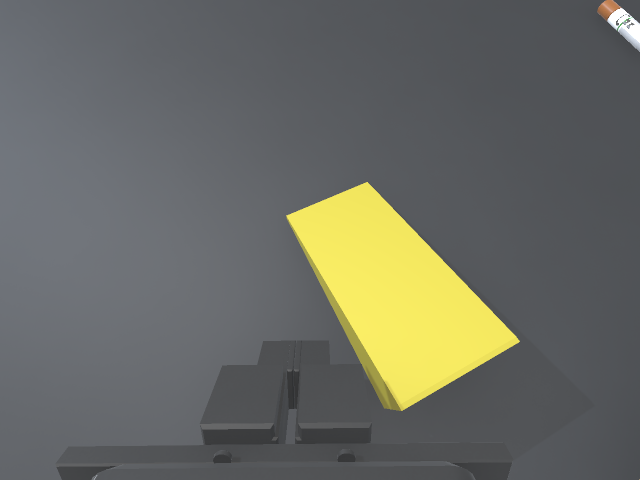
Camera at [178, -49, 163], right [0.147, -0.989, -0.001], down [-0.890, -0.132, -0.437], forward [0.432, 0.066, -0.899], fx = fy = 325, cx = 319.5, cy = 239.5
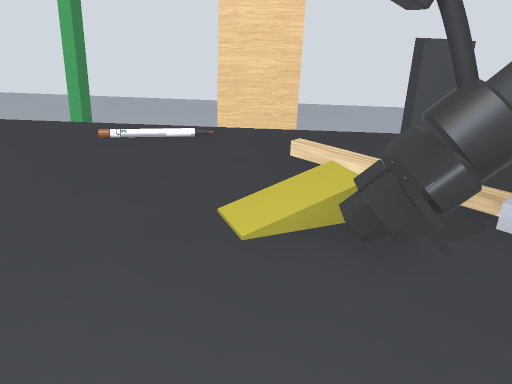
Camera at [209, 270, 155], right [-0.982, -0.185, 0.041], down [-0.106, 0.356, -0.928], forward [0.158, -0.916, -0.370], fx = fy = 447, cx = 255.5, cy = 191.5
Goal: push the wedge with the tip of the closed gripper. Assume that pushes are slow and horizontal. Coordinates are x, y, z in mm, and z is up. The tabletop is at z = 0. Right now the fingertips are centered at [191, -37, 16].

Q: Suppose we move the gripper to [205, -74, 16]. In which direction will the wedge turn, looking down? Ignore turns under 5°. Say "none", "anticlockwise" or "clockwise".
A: anticlockwise

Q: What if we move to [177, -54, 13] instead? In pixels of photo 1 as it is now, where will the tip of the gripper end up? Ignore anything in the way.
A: [331, 401]

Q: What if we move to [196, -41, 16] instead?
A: [308, 347]
